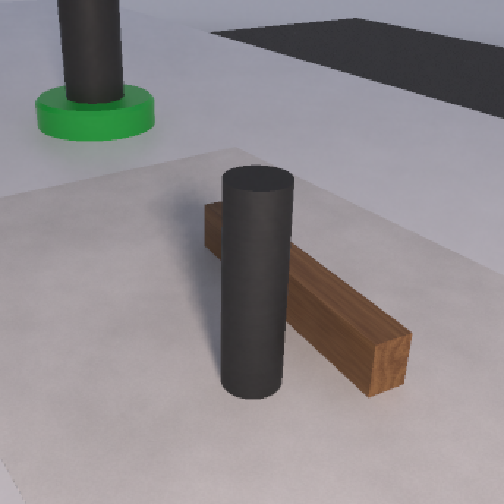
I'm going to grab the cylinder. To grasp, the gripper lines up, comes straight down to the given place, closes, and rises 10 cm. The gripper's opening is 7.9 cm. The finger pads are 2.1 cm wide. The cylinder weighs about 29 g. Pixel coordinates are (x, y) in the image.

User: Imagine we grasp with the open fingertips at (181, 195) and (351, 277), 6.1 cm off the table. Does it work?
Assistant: Yes
